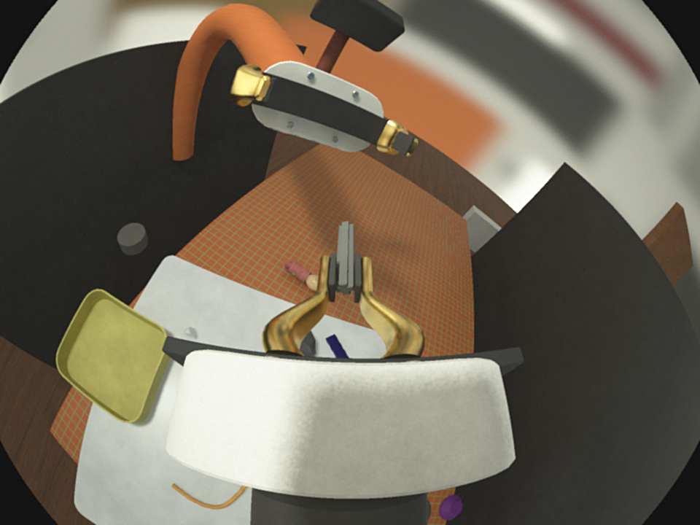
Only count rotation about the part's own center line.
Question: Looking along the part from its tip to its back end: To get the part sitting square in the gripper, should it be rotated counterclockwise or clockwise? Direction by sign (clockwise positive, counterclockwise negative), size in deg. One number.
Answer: -14
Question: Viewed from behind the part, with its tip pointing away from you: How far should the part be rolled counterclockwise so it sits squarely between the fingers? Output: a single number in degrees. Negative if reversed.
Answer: -14
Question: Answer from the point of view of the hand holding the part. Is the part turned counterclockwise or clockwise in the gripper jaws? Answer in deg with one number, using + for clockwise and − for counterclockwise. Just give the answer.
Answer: -14
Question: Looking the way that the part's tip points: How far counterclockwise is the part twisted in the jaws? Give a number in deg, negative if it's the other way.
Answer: 14
